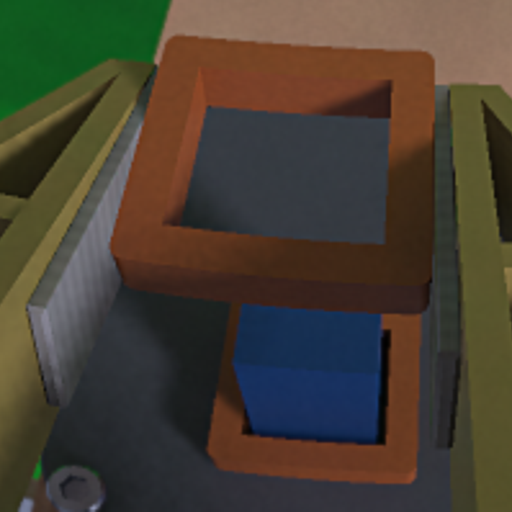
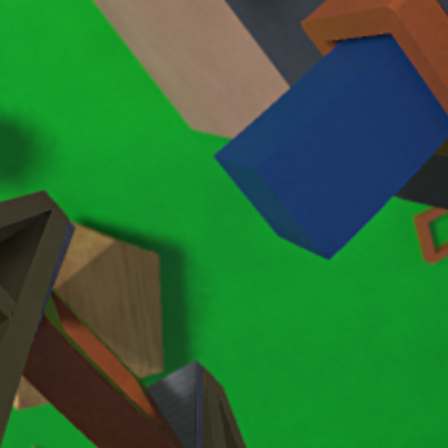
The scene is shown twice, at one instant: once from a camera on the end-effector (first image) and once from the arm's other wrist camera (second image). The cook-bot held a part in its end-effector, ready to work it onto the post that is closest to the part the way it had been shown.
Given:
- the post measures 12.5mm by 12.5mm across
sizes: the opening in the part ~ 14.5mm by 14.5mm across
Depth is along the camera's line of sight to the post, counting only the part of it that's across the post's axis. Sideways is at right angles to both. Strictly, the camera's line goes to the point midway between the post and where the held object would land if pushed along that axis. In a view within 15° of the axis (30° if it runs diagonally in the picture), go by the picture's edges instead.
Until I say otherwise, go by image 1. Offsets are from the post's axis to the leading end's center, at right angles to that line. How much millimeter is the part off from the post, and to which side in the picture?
0.8 mm to the left
